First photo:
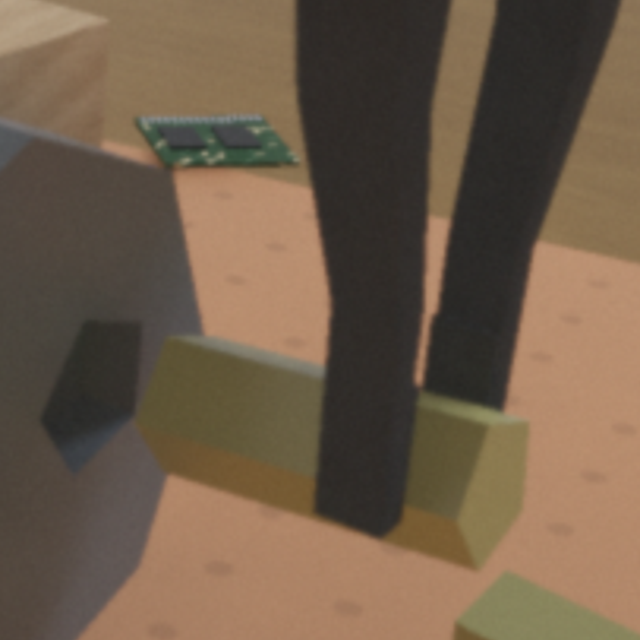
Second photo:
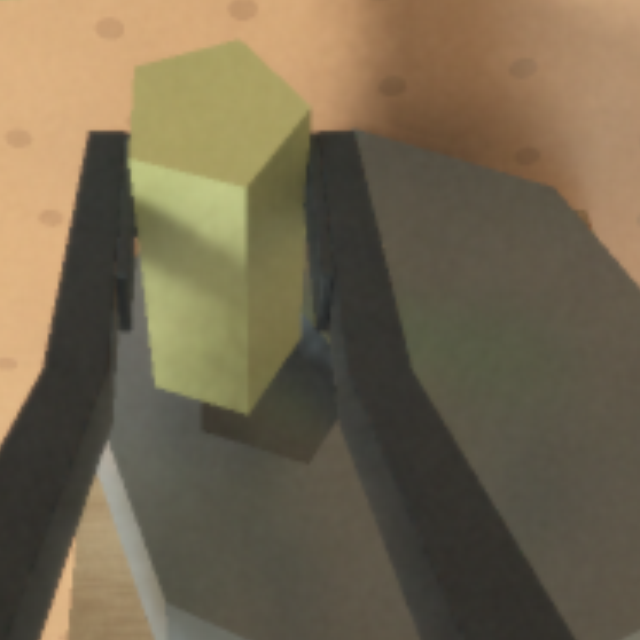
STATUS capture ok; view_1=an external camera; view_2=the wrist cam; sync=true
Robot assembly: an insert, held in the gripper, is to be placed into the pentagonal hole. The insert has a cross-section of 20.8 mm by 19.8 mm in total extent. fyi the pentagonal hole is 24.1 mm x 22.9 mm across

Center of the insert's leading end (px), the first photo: (178, 397)
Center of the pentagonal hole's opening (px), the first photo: (95, 390)
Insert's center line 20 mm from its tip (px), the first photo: (301, 433)
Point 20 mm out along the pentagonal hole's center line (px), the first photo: (212, 438)
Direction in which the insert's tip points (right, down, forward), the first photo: [-0.80, -0.21, 0.56]
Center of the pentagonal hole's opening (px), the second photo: (274, 380)
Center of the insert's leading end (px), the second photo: (220, 339)
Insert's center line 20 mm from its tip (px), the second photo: (217, 257)
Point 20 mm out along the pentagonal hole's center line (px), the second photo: (280, 294)
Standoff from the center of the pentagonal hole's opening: 9 mm
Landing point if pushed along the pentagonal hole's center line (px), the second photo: (219, 376)
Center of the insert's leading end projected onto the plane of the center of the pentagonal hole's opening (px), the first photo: (128, 377)

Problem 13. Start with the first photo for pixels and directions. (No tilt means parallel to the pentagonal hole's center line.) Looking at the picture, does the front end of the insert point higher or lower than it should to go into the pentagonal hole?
lower

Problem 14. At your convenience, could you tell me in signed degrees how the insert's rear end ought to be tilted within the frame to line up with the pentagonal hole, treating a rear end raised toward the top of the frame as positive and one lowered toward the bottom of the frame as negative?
-5°

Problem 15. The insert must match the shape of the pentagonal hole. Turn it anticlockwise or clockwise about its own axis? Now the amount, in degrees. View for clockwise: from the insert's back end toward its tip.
0 degrees

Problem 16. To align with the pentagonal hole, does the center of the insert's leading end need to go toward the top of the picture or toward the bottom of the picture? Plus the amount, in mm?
3 mm down

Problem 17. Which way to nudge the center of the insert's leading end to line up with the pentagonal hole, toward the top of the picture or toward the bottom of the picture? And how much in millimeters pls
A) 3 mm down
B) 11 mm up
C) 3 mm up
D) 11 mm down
A

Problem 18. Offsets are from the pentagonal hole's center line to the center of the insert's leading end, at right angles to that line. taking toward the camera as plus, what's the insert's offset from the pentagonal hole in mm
-7 mm

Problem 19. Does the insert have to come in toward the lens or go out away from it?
in
